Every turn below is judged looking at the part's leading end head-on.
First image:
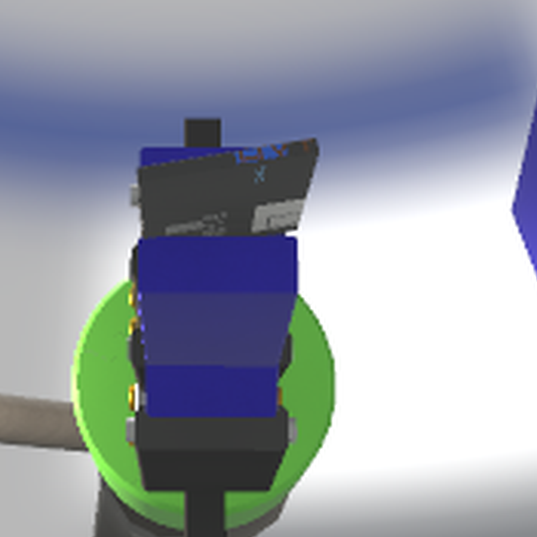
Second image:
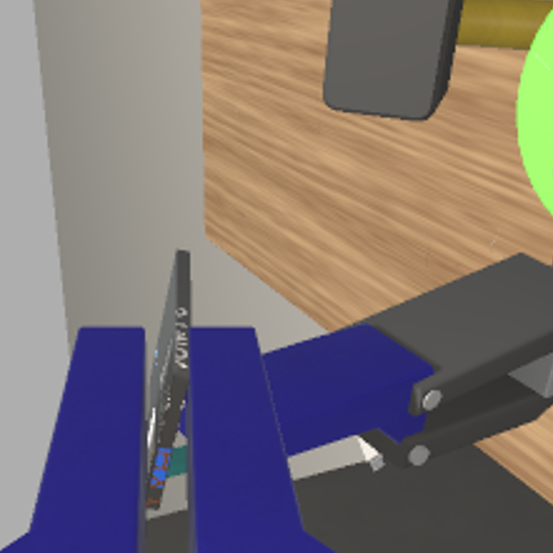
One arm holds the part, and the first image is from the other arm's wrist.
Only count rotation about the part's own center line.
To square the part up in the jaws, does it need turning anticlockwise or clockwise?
clockwise
